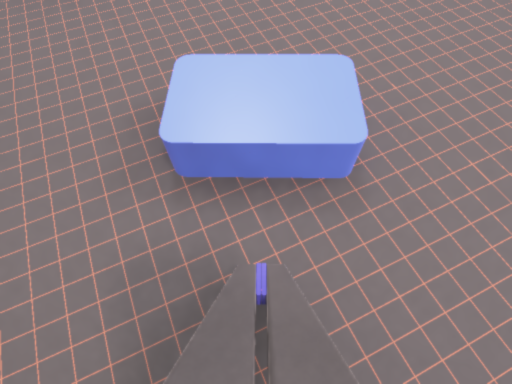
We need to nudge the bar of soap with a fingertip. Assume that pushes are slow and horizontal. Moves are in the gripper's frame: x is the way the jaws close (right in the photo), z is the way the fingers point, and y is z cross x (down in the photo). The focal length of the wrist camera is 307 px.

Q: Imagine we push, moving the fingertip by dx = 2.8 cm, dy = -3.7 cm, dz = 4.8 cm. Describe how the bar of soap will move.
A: It slides, and turns counterclockwise by about 15° (seen from above).
